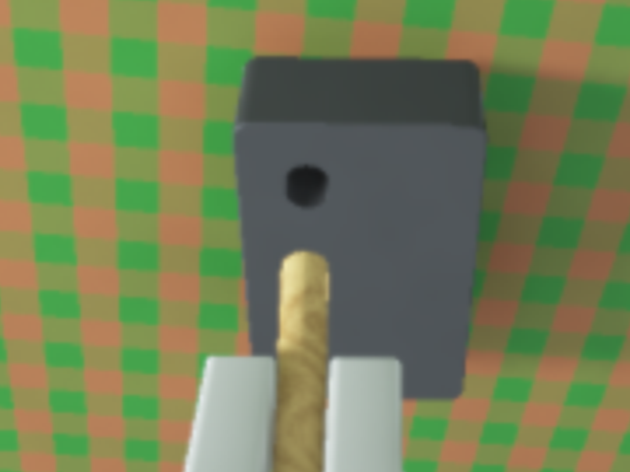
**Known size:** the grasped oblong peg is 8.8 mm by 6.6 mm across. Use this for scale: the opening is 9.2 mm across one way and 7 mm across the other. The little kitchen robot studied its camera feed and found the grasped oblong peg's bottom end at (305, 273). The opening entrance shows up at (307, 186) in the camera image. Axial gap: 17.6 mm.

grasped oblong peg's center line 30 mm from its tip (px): (300, 457)
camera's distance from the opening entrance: 17.1 cm
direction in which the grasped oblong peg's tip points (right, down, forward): [-0.03, -0.58, 0.81]
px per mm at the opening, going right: 6.3
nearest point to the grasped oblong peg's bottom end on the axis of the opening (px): (300, 270)
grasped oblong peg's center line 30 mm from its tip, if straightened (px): (291, 457)
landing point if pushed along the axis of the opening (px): (312, 189)

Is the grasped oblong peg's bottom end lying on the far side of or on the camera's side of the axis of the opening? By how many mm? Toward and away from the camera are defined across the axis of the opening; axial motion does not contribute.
far side, 0.6 mm
